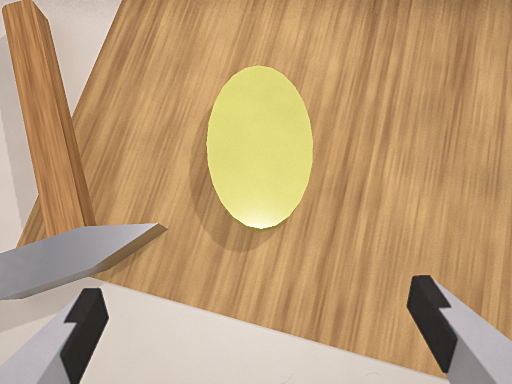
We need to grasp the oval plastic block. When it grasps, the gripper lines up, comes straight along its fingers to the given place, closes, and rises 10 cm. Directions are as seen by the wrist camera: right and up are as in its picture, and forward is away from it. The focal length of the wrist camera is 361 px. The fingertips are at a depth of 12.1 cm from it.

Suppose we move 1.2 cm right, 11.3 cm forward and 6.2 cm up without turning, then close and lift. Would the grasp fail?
No.
